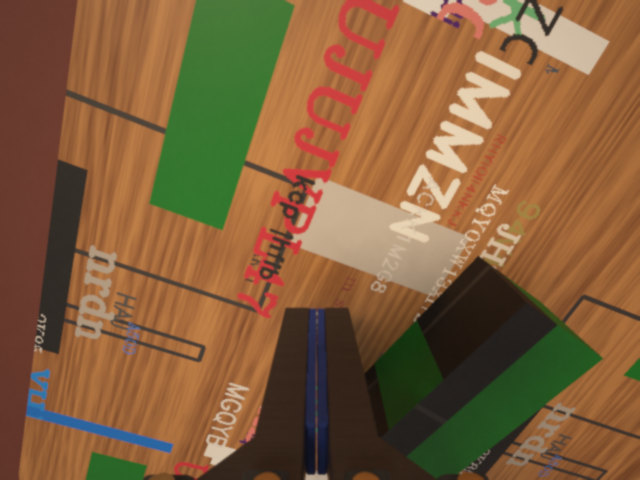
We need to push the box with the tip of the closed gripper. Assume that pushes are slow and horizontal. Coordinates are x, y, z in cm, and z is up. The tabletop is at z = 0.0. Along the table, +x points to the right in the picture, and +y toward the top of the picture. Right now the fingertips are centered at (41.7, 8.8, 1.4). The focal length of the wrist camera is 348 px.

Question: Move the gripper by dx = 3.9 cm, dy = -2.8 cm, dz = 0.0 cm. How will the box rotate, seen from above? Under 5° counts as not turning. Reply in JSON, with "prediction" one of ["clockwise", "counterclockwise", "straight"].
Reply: {"prediction": "counterclockwise"}

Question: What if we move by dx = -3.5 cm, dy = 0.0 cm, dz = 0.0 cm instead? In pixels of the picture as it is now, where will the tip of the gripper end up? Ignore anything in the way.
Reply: (194, 328)

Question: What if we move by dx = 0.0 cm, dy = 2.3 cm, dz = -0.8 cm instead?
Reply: (316, 243)

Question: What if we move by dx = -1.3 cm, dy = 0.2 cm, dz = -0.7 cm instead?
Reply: (272, 309)
